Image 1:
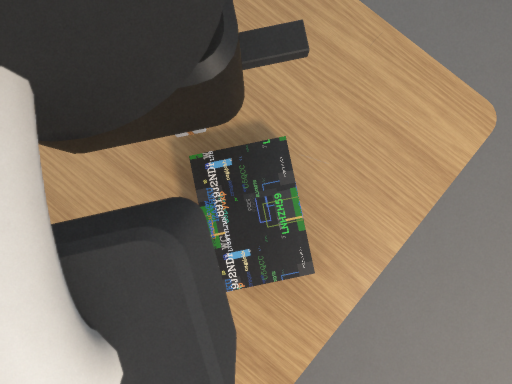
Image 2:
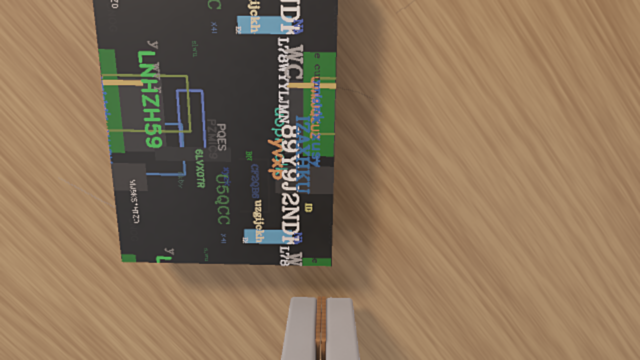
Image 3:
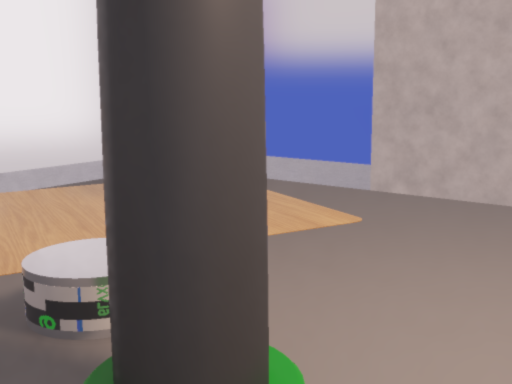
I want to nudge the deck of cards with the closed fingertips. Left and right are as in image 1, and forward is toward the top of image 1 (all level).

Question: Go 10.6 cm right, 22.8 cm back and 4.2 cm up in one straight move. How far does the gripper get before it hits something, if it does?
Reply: About 1.6 cm
